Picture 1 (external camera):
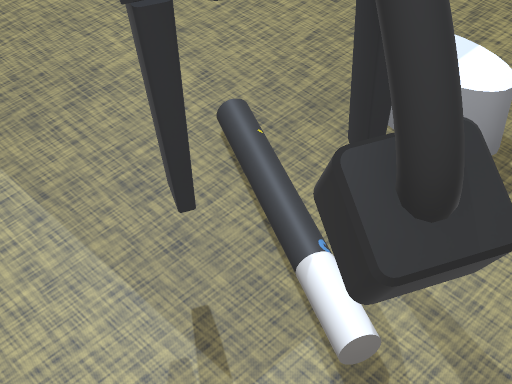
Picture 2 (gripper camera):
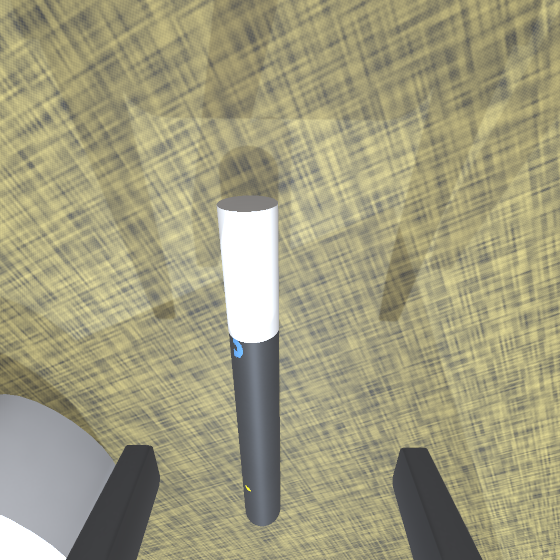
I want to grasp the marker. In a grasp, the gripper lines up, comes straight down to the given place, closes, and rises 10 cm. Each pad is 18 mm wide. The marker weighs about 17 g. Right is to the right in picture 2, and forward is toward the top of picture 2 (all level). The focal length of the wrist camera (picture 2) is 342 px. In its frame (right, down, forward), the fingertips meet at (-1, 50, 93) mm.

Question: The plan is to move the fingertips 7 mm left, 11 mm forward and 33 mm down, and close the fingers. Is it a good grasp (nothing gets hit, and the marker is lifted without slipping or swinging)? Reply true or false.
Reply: true

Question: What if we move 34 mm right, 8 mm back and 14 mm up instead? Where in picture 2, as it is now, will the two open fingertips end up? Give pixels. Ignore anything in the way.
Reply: (282, 535) and (546, 537)
